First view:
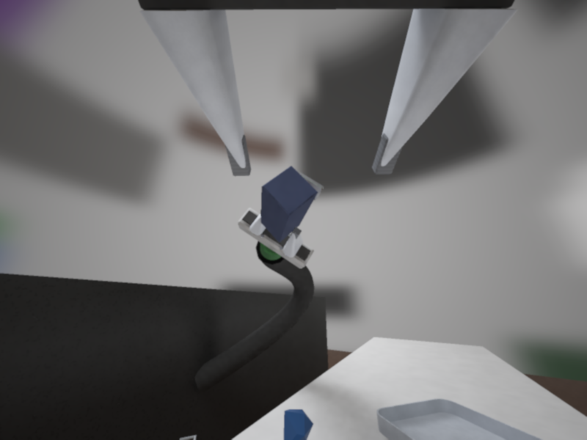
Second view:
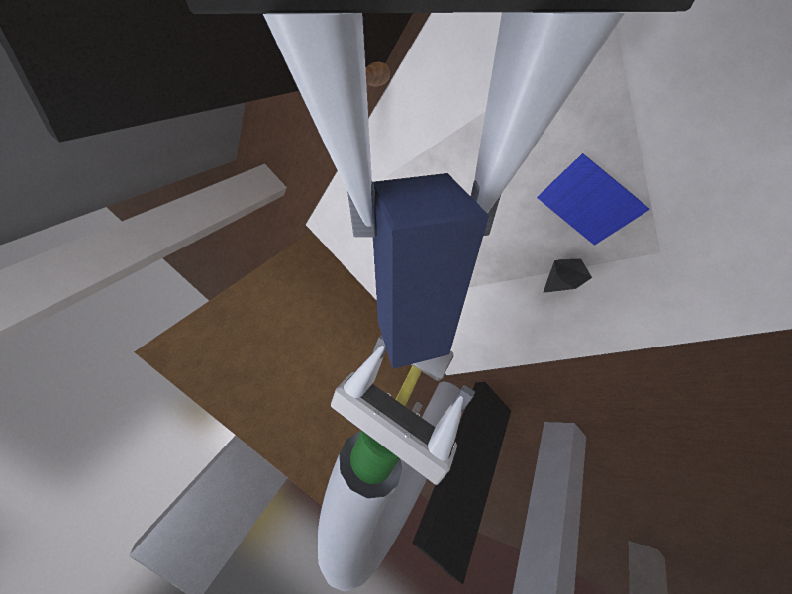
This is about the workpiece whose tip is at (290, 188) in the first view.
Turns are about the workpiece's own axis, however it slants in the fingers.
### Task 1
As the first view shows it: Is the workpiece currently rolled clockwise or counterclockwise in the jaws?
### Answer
clockwise

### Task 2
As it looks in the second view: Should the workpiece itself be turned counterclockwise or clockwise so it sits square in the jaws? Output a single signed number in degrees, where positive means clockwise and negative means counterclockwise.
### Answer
15

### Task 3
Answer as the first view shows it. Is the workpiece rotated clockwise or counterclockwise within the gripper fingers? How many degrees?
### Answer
15° clockwise

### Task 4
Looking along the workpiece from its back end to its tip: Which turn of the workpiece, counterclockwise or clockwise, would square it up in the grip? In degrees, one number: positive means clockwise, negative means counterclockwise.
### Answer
15

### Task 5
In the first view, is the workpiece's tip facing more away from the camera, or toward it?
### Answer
toward
